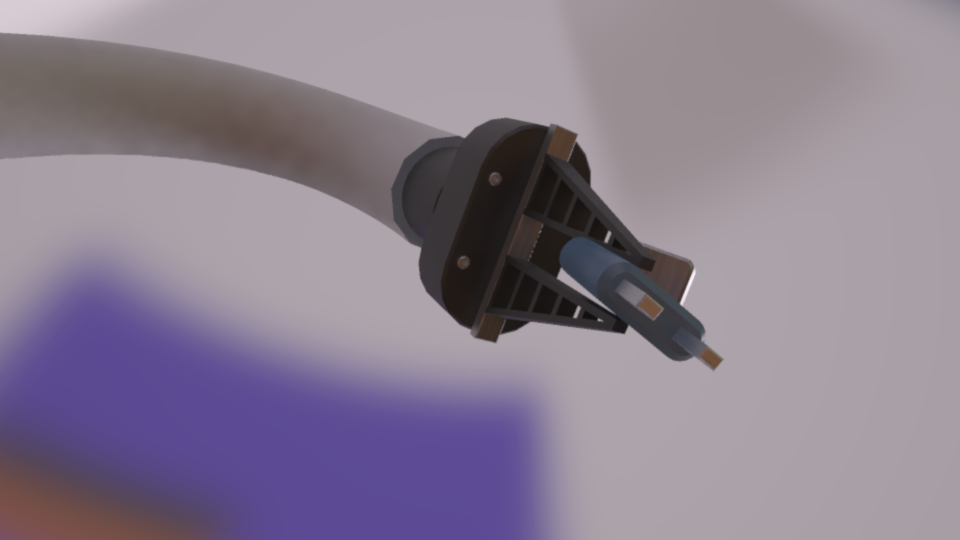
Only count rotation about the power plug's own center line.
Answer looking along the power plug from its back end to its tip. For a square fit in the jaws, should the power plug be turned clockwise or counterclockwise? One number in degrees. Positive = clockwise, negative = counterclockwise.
18.9
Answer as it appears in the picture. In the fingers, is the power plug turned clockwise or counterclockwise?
Clockwise
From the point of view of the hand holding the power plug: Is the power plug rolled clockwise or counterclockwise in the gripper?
Counterclockwise
